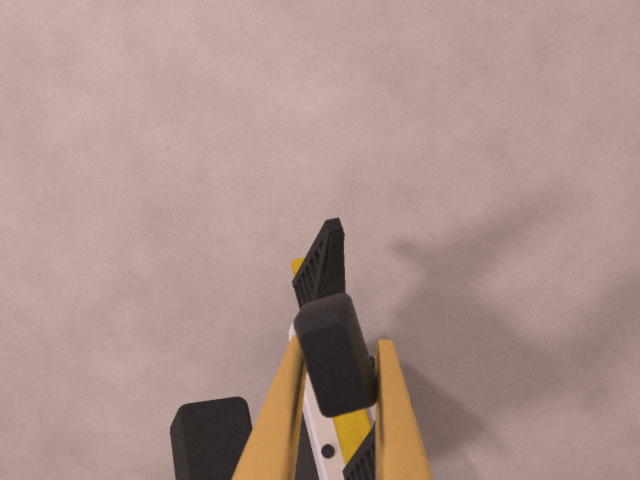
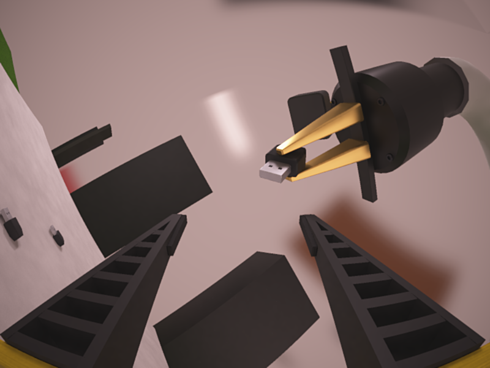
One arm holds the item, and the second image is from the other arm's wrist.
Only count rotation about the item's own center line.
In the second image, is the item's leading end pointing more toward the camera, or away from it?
toward

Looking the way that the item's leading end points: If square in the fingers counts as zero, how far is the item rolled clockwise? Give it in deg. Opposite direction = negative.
-20
